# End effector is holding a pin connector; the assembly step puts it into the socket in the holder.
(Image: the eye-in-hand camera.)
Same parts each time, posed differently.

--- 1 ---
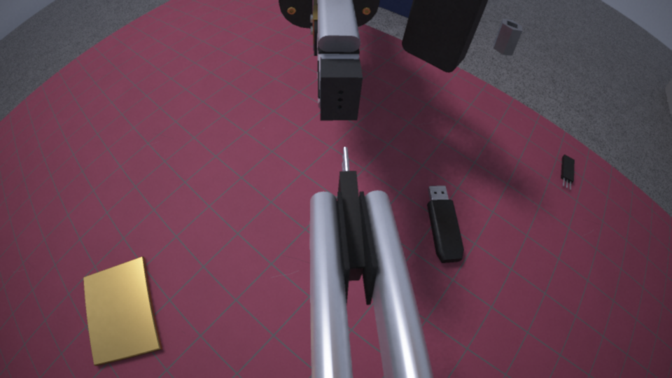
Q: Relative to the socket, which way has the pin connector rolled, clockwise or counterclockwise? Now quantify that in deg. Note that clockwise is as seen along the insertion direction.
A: 0°

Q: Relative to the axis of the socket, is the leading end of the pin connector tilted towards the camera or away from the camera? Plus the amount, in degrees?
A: 0°

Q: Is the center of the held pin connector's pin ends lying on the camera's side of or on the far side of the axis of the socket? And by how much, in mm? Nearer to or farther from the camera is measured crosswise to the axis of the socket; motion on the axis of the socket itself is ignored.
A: 0.0 mm

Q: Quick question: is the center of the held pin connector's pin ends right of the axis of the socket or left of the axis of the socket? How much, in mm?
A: 0.0 mm

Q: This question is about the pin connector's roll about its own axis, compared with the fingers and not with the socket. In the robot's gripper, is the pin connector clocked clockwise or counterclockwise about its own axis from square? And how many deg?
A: 0°
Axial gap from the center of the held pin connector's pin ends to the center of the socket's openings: 23.8 mm

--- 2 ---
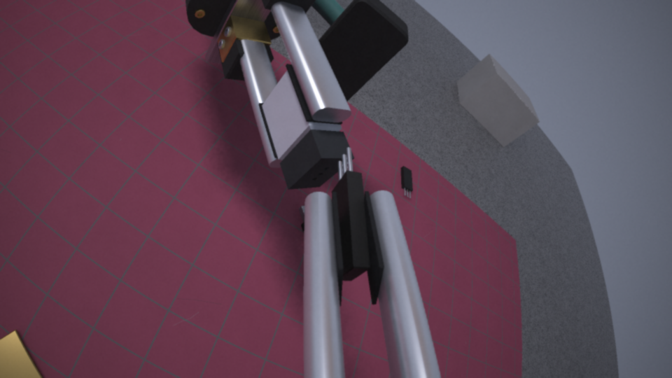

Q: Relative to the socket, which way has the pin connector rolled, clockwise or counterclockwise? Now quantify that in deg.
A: 14° counterclockwise

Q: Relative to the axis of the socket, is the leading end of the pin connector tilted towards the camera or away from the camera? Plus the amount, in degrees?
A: 15° away

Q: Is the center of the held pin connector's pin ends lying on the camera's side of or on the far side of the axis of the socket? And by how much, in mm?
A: 9.3 mm to the camera's side

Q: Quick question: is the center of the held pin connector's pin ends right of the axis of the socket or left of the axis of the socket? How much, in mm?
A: 8.9 mm right

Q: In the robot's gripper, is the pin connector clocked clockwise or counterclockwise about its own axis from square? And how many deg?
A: 18° clockwise
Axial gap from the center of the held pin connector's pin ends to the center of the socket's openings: 0.7 mm

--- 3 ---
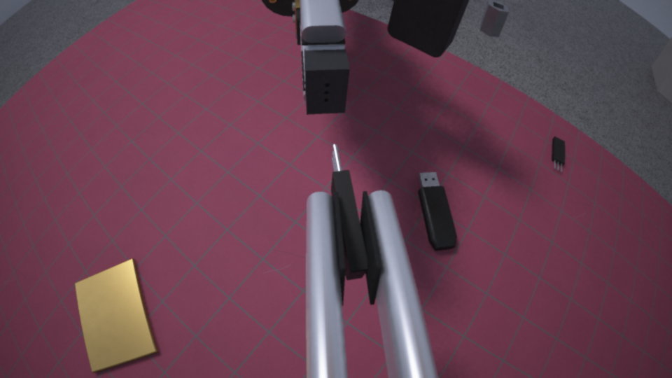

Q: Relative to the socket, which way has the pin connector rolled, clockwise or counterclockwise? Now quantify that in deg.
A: 0°

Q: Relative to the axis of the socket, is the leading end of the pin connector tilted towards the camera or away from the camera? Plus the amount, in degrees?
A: 4° towards

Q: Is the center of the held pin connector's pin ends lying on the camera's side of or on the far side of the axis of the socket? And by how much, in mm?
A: 1.8 mm to the far side

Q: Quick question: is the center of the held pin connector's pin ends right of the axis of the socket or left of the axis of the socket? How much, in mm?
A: 0.2 mm right

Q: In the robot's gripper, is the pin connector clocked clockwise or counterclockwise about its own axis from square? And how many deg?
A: 0°
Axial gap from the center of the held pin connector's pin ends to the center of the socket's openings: 22.4 mm

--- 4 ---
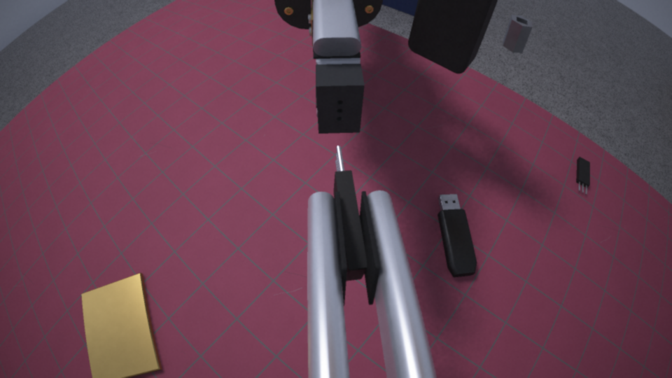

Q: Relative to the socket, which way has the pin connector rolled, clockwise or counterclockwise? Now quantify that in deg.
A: 2° clockwise

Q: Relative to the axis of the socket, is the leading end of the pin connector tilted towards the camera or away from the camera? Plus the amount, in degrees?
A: 3° towards

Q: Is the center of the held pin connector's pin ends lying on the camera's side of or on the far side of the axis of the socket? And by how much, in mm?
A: 6.0 mm to the far side

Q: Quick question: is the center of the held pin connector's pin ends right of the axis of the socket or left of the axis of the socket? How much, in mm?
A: 1.4 mm left

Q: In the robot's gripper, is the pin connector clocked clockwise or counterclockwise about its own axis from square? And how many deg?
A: 0°
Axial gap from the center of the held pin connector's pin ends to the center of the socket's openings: 11.7 mm

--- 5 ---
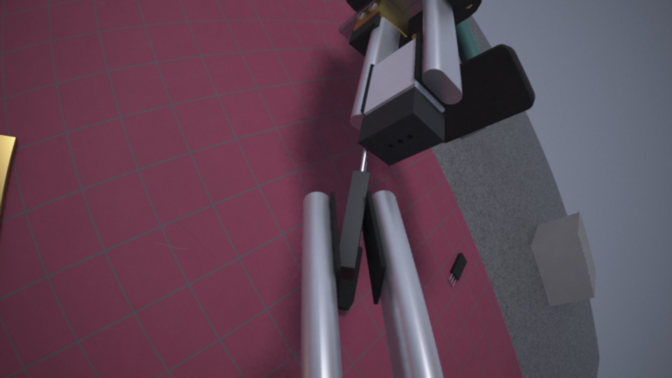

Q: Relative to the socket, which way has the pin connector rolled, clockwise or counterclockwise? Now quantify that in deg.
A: 42° counterclockwise

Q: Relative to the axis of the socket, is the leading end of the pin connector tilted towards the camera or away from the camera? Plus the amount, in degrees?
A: 1° towards

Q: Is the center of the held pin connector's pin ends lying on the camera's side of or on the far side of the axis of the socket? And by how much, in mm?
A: 8.1 mm to the far side

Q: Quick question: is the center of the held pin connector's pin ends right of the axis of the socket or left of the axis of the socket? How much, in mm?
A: 9.3 mm left

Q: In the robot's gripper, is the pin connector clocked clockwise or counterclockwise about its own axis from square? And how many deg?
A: 4° counterclockwise
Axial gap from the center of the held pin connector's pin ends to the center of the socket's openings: 0.4 mm

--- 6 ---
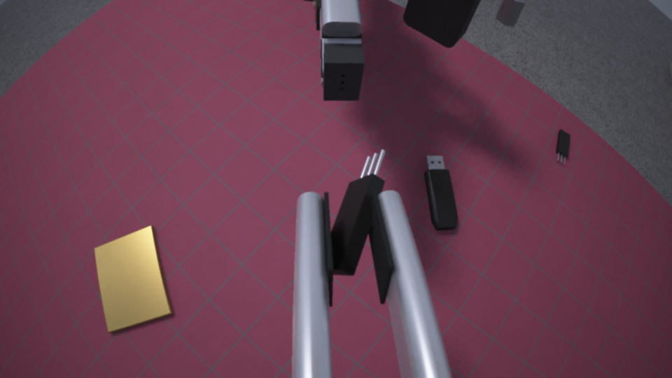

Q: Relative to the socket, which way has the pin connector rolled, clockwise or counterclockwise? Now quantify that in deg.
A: 29° clockwise

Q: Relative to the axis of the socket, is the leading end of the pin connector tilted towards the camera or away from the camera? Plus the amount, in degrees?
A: 3° away

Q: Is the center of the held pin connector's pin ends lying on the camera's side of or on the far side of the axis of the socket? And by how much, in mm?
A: 5.4 mm to the camera's side

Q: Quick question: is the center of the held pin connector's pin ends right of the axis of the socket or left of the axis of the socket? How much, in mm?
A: 8.5 mm right

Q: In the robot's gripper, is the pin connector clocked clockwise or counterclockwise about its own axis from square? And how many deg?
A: 29° clockwise
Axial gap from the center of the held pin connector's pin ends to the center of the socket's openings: 33.6 mm

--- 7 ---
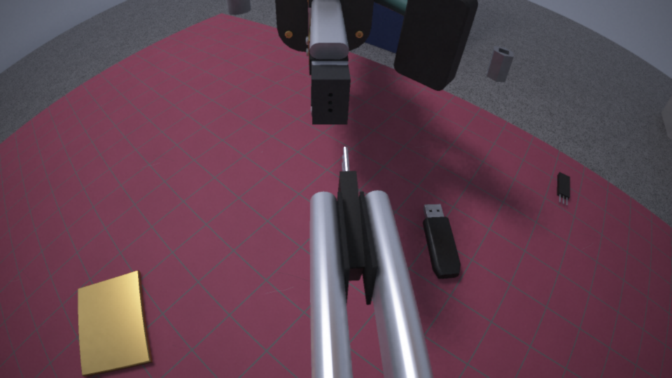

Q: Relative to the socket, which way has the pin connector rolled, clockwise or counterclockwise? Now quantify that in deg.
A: 0°

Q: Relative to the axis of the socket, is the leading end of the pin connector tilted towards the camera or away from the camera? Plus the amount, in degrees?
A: 7° towards

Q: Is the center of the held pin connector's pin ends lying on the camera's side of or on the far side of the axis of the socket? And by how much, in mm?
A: 1.6 mm to the camera's side

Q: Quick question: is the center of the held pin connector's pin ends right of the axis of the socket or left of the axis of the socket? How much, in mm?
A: 3.4 mm right

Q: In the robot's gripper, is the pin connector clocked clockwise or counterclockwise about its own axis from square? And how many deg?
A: 0°
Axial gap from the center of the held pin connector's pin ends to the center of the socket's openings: 28.7 mm

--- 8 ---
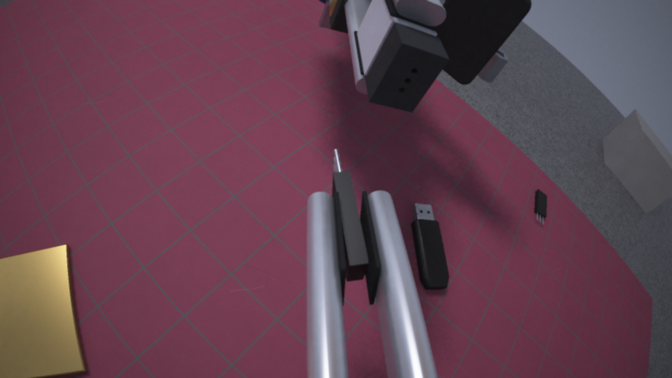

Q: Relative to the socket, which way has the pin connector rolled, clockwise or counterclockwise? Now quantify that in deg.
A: 16° counterclockwise

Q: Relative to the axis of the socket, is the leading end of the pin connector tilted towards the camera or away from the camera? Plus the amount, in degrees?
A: 1° away

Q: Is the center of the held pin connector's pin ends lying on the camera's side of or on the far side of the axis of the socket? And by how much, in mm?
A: 20.9 mm to the far side

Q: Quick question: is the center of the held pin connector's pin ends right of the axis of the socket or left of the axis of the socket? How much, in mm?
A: 23.0 mm left

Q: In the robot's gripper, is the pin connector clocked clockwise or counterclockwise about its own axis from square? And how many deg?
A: 0°
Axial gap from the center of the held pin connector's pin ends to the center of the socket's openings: 5.9 mm
